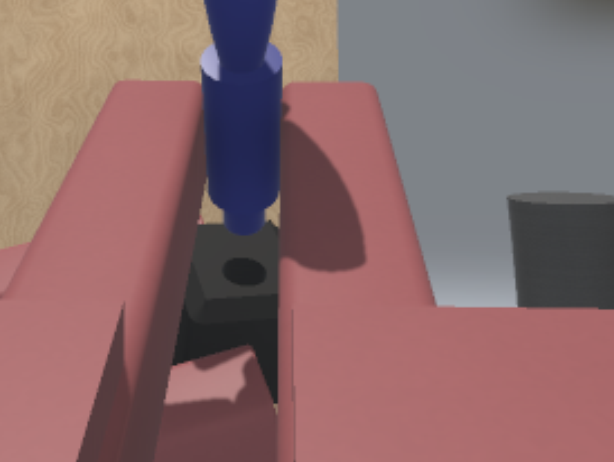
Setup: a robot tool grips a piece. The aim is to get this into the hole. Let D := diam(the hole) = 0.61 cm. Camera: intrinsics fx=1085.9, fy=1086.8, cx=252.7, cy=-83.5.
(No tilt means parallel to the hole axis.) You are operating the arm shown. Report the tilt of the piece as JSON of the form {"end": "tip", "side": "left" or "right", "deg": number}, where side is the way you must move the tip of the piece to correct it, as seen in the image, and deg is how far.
{"end": "tip", "side": "left", "deg": 7}
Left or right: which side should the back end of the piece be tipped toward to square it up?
Right
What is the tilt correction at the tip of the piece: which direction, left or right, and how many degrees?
Left, 7°
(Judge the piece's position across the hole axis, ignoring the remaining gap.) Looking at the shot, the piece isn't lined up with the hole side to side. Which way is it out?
Left
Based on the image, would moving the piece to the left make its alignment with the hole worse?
Yes
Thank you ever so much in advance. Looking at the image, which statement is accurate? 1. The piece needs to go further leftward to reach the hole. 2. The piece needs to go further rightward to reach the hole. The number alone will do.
2
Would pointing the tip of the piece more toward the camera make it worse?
No
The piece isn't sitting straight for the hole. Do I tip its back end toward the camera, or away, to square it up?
Away
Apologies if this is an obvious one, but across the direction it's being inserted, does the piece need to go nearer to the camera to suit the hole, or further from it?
further
